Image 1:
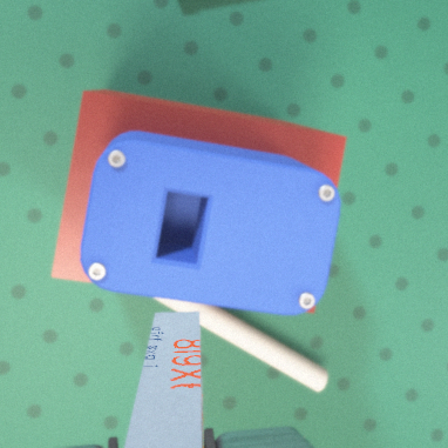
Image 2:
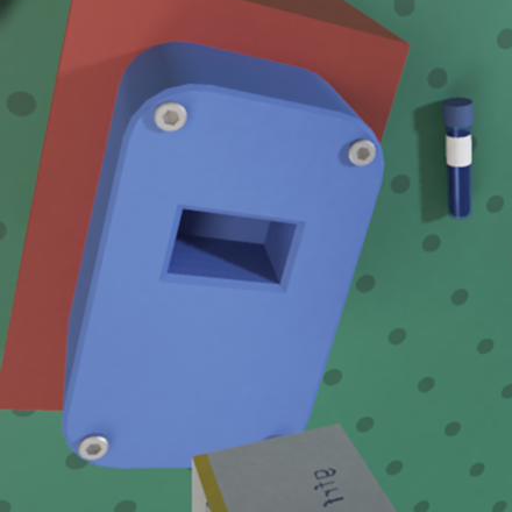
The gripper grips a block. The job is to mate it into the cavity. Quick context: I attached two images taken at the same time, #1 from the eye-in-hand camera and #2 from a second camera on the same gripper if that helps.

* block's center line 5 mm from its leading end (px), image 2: (280, 497)
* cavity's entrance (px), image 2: (234, 251)

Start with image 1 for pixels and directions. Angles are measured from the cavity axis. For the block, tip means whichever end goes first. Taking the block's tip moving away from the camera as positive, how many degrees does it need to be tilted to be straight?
-6°

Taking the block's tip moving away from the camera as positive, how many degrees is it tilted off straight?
6°
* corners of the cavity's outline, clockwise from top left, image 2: (183, 211), (298, 226), (281, 287), (167, 276)
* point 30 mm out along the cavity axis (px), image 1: (191, 268)
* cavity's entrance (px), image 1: (182, 229)
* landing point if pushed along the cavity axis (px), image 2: (202, 228)

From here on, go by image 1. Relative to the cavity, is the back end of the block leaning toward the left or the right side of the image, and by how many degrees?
Toward the left side, 4 degrees

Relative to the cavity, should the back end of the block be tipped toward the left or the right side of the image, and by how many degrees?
Toward the right side, 4 degrees
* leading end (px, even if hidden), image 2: (265, 466)
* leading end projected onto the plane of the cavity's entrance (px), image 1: (167, 248)
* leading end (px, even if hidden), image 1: (179, 354)

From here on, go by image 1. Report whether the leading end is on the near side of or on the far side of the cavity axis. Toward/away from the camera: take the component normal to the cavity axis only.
far side

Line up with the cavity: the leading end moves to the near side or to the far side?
near side
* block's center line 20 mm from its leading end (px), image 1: (173, 425)

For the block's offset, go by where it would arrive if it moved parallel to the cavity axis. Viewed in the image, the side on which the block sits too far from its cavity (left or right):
Left

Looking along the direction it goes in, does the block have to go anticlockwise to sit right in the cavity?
No

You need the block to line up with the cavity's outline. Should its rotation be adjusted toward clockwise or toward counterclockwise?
It should be adjusted toward clockwise.
